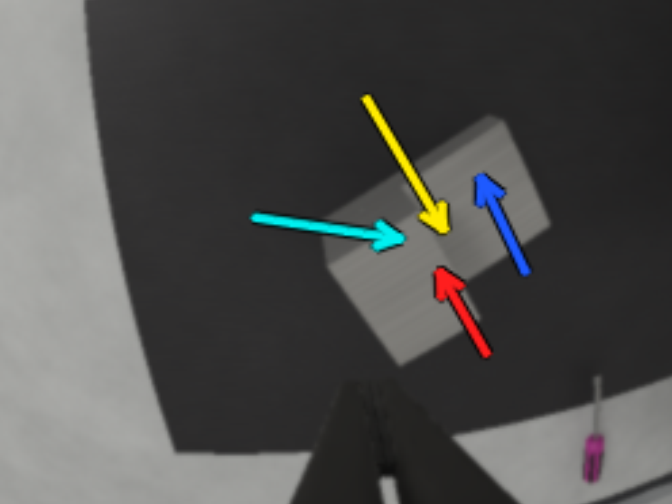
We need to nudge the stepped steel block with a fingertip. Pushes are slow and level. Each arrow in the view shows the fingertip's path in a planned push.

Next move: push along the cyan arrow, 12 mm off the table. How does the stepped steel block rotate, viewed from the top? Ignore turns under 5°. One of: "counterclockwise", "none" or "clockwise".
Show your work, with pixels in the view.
The push goes from [255, 217] to [399, 238].
In the view, it goes mostly right.
The center of mass is at [424, 246]. Projected to the push's height, it's at [420, 240].
The push's line passes through the center of mass.
Pushing right, through the center of mass, slides it with almost no turn.
Answer: none
